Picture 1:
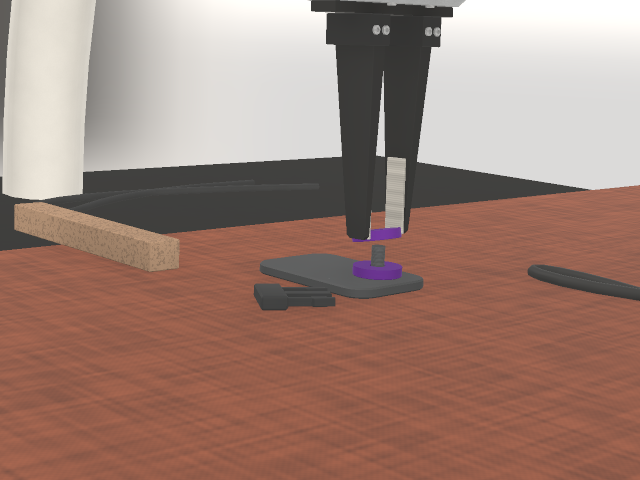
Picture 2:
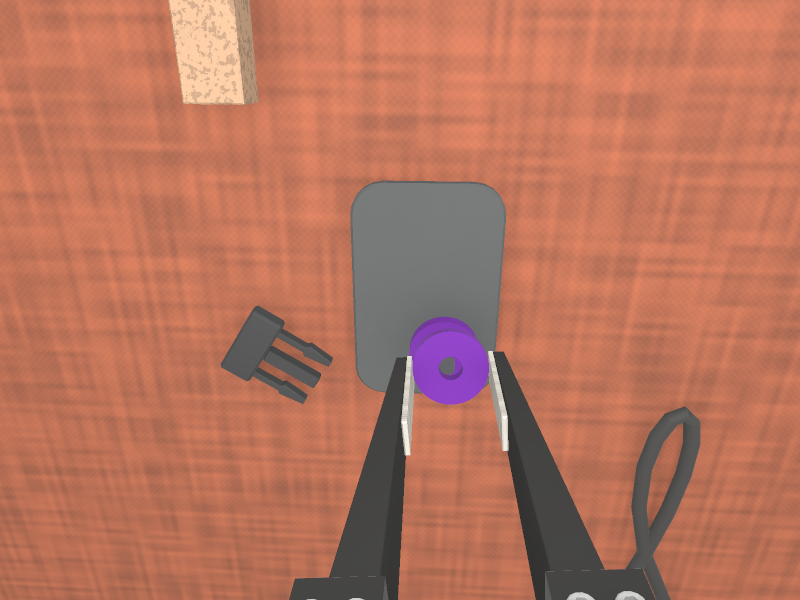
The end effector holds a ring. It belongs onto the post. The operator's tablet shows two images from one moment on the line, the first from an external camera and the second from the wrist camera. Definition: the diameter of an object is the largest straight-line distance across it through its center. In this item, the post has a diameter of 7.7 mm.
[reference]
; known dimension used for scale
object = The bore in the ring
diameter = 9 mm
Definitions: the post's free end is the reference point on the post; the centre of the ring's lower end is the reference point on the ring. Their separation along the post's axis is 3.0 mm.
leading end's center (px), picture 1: (376, 239)
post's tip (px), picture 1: (378, 245)
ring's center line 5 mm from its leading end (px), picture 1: (376, 230)
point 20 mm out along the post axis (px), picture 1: (380, 211)
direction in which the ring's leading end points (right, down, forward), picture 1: [0.10, 0.99, 0.04]
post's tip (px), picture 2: (444, 367)
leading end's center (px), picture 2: (450, 364)
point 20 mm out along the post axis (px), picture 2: (446, 395)
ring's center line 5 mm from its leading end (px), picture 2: (450, 368)
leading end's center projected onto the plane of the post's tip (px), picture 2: (449, 360)
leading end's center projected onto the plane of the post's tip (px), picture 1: (376, 244)
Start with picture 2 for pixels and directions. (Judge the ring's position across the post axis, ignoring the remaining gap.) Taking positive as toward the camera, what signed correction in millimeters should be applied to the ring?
-3.2 mm
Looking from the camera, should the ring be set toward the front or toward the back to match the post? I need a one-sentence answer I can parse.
It should be set toward the back.
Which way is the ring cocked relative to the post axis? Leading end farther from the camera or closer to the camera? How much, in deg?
farther, 12 degrees
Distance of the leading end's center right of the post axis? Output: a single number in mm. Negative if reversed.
2.1
